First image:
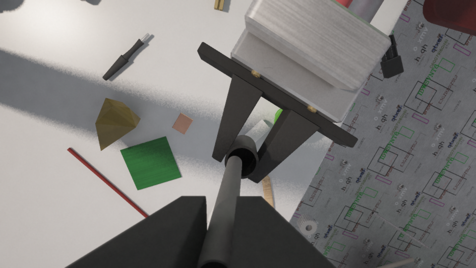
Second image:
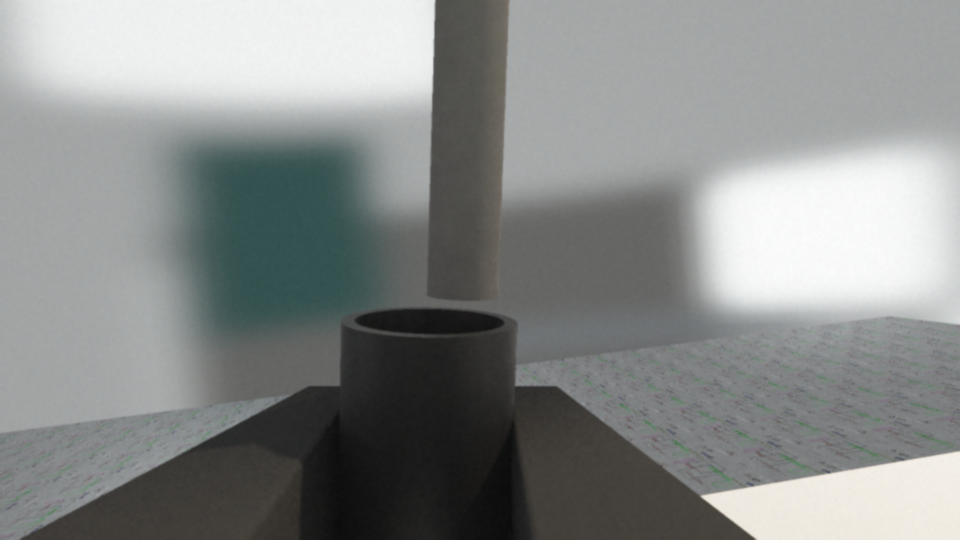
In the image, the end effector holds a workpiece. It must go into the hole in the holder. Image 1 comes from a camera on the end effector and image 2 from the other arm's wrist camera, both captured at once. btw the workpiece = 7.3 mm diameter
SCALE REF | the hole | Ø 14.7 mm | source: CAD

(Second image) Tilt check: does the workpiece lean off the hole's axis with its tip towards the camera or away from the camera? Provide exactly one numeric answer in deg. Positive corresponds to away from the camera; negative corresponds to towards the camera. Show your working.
If it were straight, the workpiece would be seen about 83° from end-on
It's seen about 83° from end-on
Its back end leans 83 - 83 = 0°
Answer: 0
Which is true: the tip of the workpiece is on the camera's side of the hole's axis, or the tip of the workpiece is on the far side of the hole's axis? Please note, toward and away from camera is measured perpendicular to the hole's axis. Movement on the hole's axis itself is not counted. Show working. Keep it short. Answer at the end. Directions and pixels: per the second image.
The second image: tip at [462, 296], hole at [430, 319]
The first image: tip at [234, 163], hole at [241, 162]
Let g be the gap along the axis, d the offset away from the second image's camera, and s the offset to the right in the second image
s ≈ 3.1 mm
In the second image it looks 2.5 mm out along the axis: 0.99 g + 0.17 d - 0.01 s = 2.5
In the first image it looks 0.6 mm out along the axis: 0.25 g + 0.89 d - 0.39 s = 0.6
Solving: g = 2.3 mm, d = 1.4 mm
Answer: far side
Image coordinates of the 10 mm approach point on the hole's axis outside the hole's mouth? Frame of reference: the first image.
[241, 167]
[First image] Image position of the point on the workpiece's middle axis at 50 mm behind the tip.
[227, 205]
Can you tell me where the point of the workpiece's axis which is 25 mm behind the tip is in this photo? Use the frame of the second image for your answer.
[470, 43]
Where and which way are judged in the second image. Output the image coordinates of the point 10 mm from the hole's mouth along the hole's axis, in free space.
[433, 218]
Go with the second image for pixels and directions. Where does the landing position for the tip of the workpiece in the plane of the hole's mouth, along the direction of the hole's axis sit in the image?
[461, 318]
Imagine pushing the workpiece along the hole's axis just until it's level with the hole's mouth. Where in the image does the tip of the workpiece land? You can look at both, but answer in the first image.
[234, 161]
